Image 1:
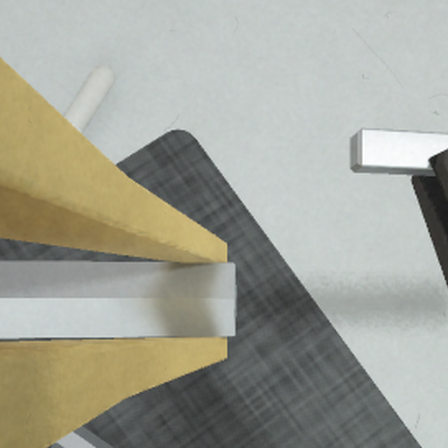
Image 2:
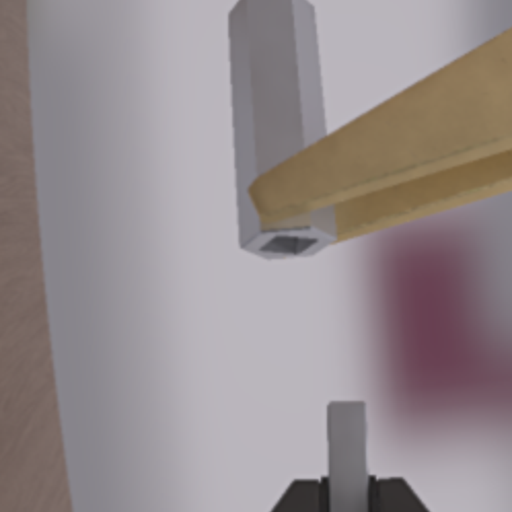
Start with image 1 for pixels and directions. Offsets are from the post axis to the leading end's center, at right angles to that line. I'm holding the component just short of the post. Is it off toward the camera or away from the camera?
It's off away from the camera.

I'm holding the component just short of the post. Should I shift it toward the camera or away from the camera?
I should shift it toward the camera.

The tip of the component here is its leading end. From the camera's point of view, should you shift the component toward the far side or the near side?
The near side

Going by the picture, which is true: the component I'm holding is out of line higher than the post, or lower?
lower

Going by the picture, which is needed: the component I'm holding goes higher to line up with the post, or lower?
higher

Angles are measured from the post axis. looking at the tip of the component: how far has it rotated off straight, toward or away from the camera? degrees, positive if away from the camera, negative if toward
-4°

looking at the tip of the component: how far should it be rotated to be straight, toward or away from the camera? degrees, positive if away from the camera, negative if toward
+4°
